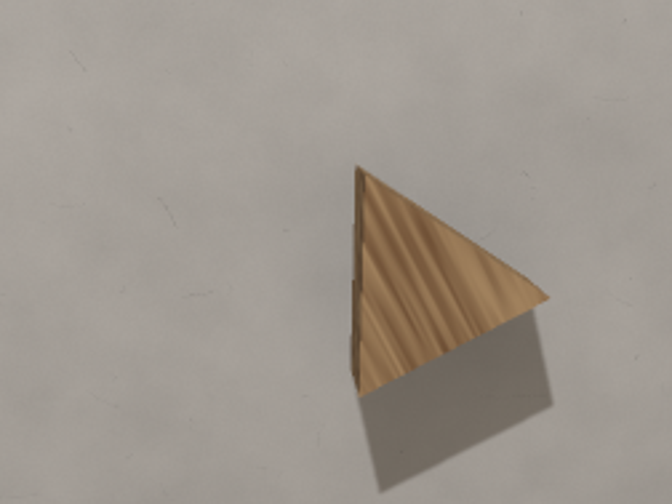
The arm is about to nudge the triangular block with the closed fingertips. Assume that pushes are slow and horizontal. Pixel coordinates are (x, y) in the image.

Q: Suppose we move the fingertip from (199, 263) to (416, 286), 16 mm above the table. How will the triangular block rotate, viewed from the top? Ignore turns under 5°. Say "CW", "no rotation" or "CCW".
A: no rotation
